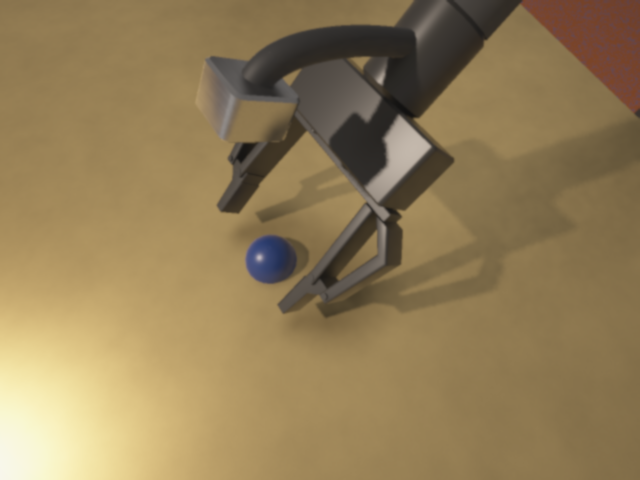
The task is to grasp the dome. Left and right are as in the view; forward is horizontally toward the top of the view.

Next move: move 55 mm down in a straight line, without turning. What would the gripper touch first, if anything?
The table
